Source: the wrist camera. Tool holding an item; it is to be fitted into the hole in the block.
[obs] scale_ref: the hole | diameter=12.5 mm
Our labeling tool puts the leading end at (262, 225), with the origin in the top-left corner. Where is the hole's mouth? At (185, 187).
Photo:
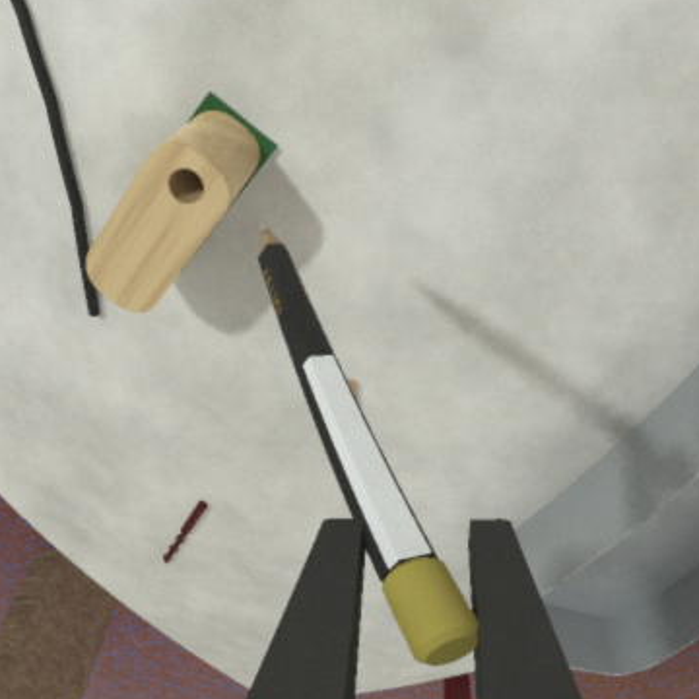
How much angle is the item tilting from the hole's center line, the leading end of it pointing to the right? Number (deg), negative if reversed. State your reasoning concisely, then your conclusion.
Leading end at (262, 225)
50 mm back along its center line: (298, 320)
If it were straight, that would be at (211, 325)
The difference has a component of 83.7 px to the right
At about 4.68 px/mm, that's 83.7 / 4.68 = 17.9 mm
Its back end leans asin(17.9 / 50) = 21° that way, so its leading end points to the left
=> -21
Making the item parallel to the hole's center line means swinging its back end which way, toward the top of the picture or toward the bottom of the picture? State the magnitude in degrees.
0 deg
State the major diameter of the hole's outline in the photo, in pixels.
37 px
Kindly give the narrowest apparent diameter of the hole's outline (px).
32 px
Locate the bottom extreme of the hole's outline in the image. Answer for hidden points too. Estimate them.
(188, 204)
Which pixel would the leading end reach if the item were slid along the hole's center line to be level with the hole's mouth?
(282, 188)
